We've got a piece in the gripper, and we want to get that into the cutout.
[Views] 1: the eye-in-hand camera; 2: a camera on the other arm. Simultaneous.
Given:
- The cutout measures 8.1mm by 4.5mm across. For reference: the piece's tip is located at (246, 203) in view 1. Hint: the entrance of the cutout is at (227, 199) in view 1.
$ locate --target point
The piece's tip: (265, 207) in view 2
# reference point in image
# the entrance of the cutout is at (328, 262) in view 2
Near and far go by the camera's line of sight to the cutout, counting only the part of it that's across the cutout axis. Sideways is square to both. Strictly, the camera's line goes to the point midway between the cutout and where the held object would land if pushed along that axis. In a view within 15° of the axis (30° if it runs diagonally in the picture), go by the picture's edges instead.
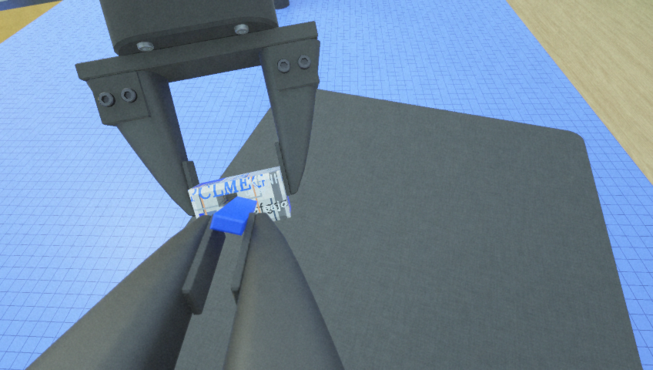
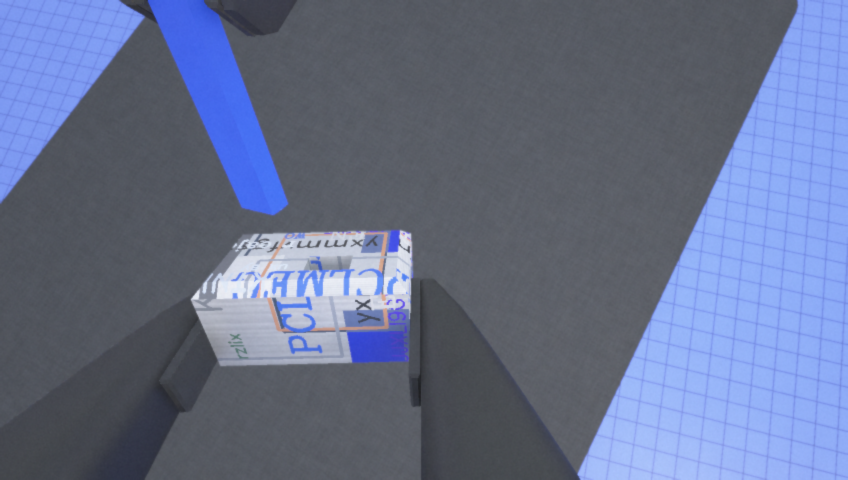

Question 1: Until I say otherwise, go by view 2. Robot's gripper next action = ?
Swing the piece's back end 6 degrees right and 4 degrees farther from the camera, pivoting on its tip. Twist it 27 degrees counterclockwise, as seen from its back end. Shift the piece 8 mm right and 4 mm closer to the camera. Then push it straight in.
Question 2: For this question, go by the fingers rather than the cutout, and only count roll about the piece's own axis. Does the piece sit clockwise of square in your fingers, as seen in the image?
Yes
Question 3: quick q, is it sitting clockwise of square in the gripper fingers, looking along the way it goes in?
yes
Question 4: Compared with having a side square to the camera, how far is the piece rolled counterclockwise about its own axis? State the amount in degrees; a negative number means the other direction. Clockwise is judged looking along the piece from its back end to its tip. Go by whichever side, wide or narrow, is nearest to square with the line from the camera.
34
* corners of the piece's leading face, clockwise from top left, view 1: (238, 197), (255, 201), (254, 208), (236, 204)
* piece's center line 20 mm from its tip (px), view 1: (239, 211)
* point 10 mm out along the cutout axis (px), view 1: (221, 206)
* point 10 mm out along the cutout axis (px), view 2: (319, 213)
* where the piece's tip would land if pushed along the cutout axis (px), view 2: (280, 262)
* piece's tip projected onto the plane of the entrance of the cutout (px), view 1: (250, 196)
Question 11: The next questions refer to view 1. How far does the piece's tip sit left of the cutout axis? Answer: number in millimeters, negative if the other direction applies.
-9
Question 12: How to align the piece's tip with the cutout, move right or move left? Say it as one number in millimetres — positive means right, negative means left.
-9
